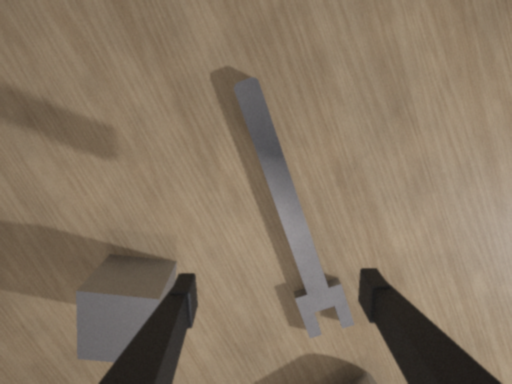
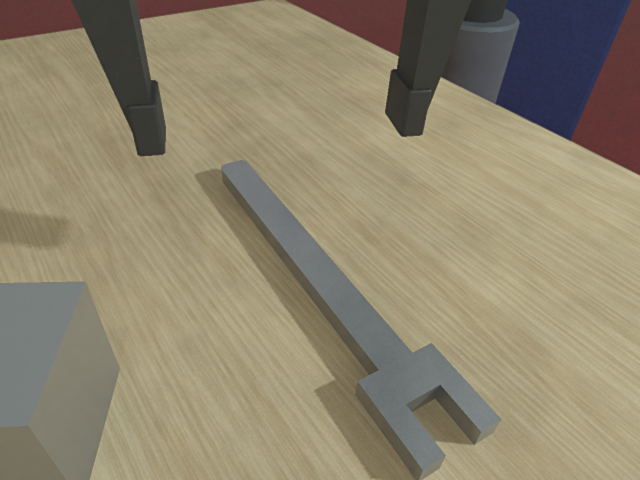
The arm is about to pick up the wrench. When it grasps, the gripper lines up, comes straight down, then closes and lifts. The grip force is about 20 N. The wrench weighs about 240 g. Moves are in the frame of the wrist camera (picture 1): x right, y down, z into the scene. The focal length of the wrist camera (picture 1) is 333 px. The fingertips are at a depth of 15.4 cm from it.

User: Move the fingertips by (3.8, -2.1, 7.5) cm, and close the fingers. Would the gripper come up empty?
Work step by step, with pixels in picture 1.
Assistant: Open fingertips: (271, 227) and (380, 224)
Their height above the table: 0.2 cm
Way in: clear.
The fingers overlap it by 0.7 cm from their tips.
Width at the pads: 1.8 cm
Once gripped, the pads press on it head-on.
Weight: about 240 g
Center of mass: (296, 228), 0.1 cm horizontally from the middle of where it's gripped
The pads can hold that.
Answer: No

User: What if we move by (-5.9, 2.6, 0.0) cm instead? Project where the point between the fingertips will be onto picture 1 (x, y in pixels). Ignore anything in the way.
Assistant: (150, 342)

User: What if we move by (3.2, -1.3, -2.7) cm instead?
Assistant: (365, 273)

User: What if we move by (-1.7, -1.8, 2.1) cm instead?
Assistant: (242, 241)

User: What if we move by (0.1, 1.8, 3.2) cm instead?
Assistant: (275, 302)

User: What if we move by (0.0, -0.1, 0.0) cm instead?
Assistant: (277, 284)

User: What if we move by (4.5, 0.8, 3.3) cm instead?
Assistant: (353, 283)
